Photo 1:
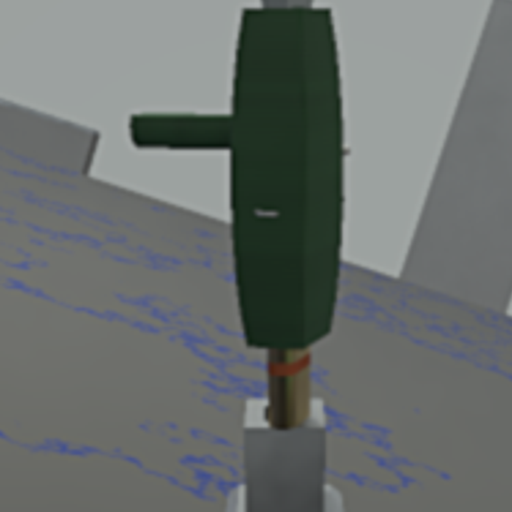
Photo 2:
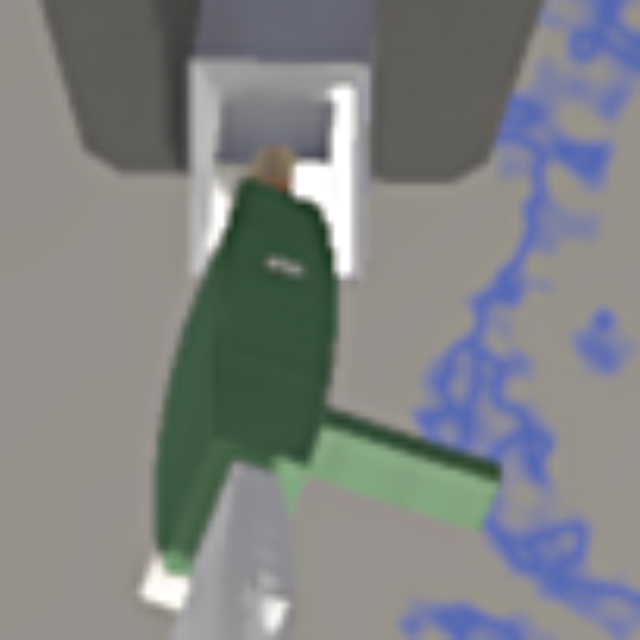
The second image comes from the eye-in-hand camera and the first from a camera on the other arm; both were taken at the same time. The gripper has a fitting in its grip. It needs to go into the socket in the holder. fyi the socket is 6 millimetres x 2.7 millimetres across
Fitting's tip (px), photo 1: (289, 421)
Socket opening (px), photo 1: (284, 413)
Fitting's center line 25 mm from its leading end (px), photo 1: (287, 58)
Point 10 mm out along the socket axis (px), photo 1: (284, 275)
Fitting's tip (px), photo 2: (265, 191)
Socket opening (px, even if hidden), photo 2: (272, 248)
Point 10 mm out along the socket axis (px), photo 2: (261, 357)
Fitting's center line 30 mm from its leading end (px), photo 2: (231, 544)
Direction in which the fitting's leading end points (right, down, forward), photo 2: [0.08, -0.46, 0.88]
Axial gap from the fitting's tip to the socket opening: 0.2 mm
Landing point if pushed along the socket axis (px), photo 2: (265, 189)
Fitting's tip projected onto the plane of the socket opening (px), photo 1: (289, 423)
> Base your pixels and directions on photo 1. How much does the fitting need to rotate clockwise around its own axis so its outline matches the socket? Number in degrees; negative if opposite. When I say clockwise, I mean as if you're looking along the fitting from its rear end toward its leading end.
-19
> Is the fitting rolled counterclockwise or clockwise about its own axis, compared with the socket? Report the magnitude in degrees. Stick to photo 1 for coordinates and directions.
Clockwise, 19 degrees
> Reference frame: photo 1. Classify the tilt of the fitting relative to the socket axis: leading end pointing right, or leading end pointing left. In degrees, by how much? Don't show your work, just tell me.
0 degrees
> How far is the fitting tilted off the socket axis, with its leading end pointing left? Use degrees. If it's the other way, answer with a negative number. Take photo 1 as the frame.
0
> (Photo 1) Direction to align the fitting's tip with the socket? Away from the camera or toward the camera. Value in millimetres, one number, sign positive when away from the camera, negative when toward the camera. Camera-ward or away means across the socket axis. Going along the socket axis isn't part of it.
3.1
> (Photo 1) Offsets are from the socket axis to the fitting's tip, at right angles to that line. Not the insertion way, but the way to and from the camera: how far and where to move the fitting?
3.1 mm farther from the camera
